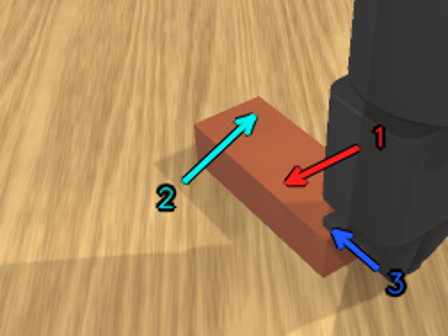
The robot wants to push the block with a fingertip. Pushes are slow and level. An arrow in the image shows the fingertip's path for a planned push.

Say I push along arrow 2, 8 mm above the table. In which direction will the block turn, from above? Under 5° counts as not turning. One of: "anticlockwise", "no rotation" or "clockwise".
clockwise
